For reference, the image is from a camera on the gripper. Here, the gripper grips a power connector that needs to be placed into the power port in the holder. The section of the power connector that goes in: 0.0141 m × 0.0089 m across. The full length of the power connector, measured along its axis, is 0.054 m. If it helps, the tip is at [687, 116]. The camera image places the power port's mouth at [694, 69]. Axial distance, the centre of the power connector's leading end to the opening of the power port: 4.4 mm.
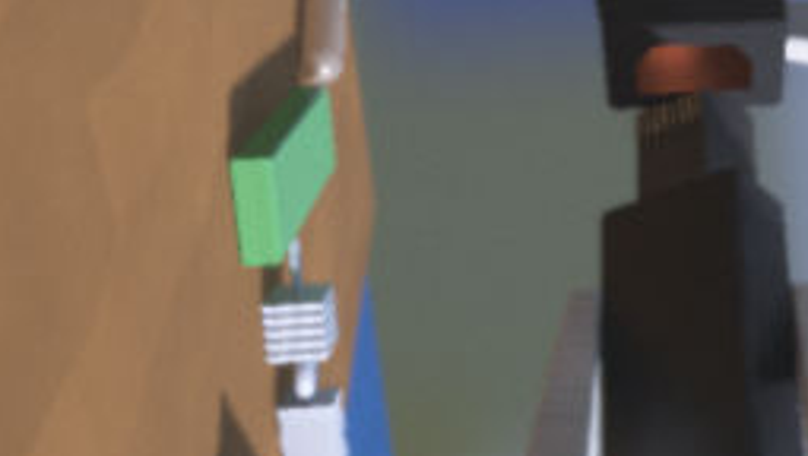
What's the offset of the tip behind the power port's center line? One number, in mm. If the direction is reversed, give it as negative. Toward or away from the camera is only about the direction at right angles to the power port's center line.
4.0
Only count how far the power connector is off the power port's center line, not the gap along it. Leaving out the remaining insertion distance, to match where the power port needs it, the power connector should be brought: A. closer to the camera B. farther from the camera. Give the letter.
A
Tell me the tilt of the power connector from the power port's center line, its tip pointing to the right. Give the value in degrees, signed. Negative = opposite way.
-1
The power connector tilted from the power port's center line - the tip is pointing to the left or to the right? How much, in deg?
Left, 1°
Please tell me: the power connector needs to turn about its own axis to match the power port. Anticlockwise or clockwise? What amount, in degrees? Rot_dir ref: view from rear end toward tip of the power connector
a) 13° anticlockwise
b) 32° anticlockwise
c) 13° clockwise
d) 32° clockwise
d
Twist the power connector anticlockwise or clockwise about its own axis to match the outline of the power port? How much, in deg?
Clockwise, 32°
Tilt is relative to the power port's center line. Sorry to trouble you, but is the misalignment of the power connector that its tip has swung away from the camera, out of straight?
No
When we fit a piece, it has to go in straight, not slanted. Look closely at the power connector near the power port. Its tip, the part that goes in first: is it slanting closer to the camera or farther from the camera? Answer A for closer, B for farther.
A
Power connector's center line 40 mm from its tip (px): [700, 411]
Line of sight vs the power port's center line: 53°
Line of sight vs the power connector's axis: 57°
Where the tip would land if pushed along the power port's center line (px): [686, 88]
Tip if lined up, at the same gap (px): [695, 97]
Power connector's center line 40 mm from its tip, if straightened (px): [695, 406]
